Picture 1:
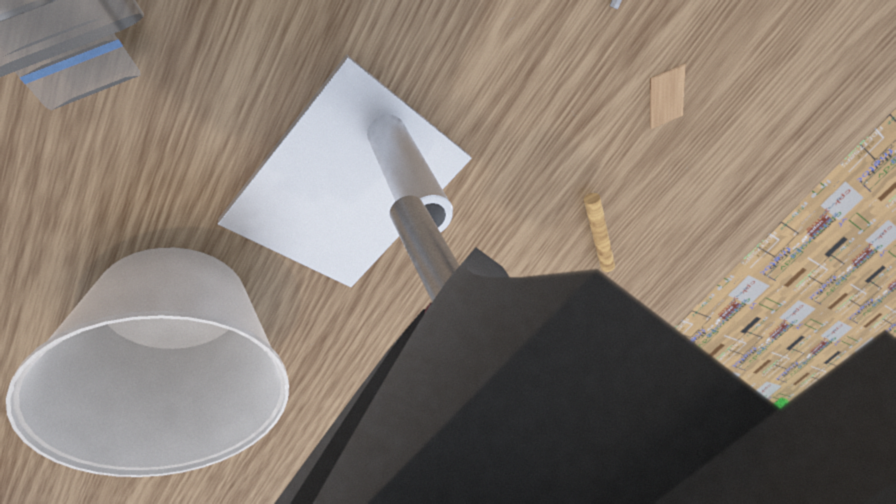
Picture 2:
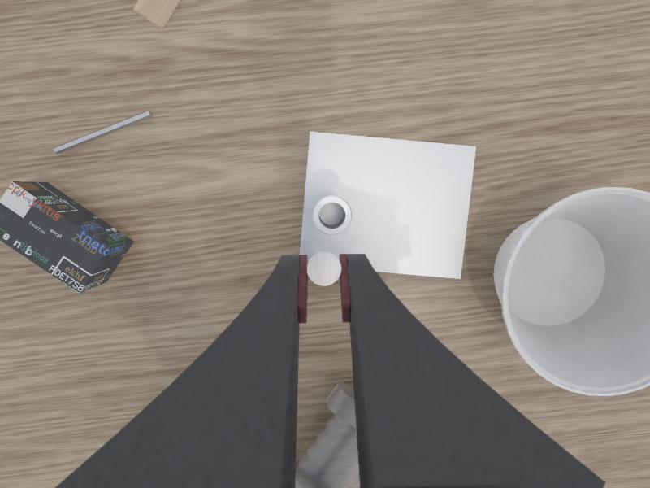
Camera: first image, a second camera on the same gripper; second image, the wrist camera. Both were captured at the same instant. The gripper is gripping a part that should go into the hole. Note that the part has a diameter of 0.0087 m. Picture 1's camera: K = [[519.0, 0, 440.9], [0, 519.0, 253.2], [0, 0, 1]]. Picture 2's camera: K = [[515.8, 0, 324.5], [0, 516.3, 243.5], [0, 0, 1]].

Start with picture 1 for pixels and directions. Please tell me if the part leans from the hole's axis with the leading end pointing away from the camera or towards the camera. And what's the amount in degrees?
towards, 5.2°

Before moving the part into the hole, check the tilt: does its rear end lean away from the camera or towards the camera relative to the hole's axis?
away

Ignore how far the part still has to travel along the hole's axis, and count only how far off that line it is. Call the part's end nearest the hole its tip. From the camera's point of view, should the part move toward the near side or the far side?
Toward the far side.

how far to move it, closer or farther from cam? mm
farther, 14.5 mm

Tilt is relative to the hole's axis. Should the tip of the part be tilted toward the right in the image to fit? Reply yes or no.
yes

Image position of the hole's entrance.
(429, 217)

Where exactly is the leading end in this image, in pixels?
(406, 210)

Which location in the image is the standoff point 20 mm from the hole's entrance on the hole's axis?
(452, 261)

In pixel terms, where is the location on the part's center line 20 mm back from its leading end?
(435, 264)

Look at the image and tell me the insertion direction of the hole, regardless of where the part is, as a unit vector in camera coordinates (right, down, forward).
[-0.30, -0.60, 0.74]

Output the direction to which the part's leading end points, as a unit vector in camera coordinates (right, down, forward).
[-0.36, -0.64, 0.68]

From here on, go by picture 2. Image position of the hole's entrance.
(332, 215)

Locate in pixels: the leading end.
(322, 262)

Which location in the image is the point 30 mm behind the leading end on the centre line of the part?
(323, 266)

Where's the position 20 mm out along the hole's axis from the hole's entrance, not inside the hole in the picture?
(333, 218)

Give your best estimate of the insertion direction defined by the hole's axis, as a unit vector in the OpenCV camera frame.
[-0.01, -0.11, 0.99]

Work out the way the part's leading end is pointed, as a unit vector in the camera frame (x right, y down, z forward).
[-0.02, -0.01, 1.00]

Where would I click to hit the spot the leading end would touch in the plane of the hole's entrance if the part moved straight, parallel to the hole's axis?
(322, 257)

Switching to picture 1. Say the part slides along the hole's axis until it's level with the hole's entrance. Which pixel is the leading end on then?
(395, 185)

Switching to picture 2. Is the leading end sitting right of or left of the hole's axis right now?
left

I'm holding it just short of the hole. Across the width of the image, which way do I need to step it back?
To the right.
